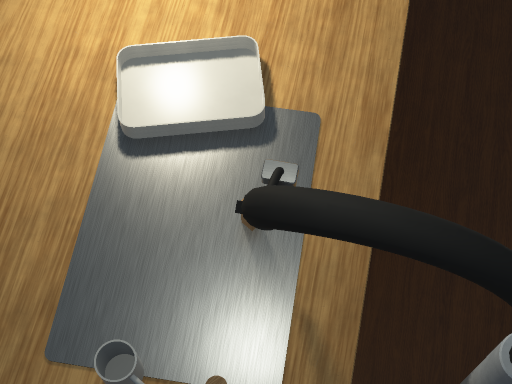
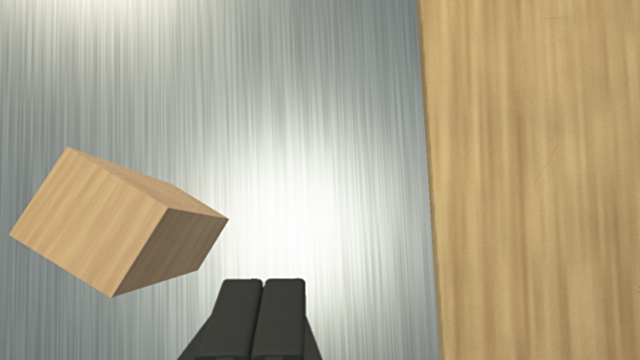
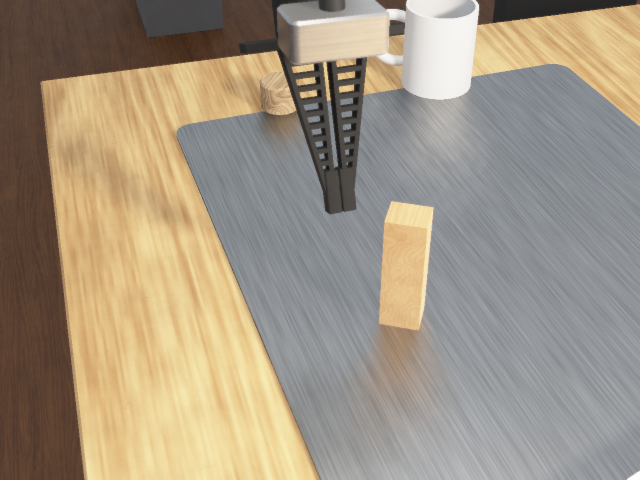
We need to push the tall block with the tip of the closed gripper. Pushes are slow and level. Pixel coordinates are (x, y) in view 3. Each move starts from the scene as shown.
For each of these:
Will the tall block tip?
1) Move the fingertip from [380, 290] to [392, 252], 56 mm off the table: Yes.
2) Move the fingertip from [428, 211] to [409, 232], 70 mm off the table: Yes.
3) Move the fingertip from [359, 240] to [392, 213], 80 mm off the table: Yes.
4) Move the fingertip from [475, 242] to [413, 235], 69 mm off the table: Yes.
